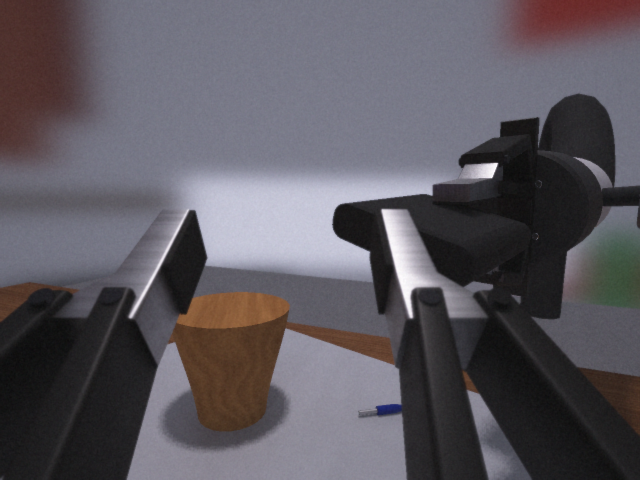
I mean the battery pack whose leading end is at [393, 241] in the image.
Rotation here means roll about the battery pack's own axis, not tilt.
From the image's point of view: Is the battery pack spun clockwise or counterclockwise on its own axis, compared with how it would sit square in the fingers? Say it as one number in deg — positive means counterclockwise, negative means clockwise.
-15.2
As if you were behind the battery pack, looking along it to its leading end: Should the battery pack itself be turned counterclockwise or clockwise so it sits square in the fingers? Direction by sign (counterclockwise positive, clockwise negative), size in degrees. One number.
-15.2
